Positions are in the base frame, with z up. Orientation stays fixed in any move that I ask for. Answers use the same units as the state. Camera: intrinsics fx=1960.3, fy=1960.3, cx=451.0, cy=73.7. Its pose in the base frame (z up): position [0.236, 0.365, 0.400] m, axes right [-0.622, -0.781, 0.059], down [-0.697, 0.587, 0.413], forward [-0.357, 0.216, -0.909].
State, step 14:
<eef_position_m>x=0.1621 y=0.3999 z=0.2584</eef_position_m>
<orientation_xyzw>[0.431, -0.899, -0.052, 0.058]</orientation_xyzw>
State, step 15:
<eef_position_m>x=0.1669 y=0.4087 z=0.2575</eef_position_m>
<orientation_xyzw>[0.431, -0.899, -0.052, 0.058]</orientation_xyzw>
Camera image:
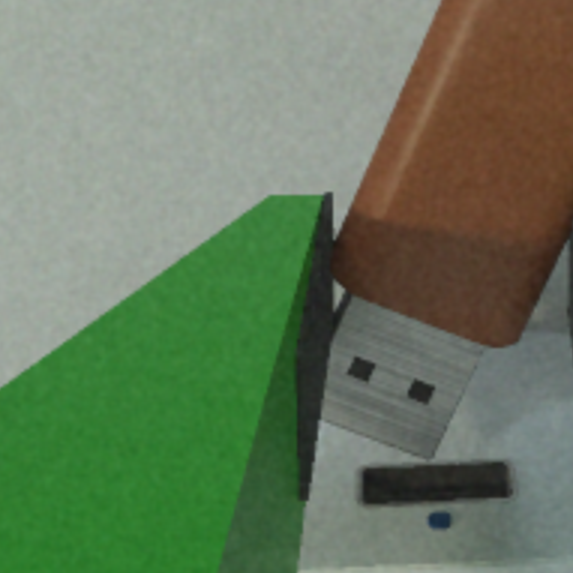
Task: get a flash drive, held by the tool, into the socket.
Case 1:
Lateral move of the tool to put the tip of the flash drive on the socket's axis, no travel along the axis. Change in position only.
x=-0.0036 y=-0.0046 z=0.0021
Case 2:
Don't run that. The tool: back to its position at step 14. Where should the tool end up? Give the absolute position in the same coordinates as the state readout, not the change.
x=0.1621 y=0.3999 z=0.2584
